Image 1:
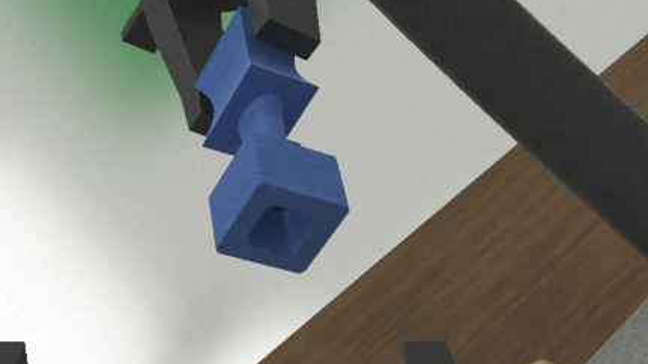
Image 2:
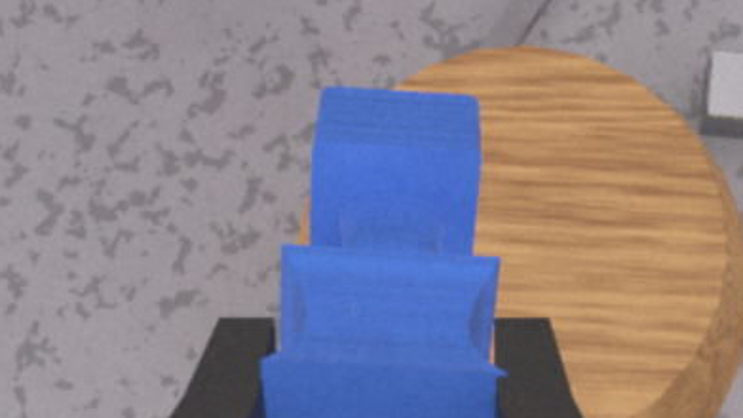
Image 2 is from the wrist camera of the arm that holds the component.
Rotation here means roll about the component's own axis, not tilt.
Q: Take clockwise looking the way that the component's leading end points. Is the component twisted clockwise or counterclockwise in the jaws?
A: clockwise

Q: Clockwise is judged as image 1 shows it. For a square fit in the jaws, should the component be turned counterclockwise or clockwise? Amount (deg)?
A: 5° clockwise

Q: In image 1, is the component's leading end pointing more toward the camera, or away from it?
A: toward

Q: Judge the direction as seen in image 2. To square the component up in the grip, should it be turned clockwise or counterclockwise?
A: counterclockwise
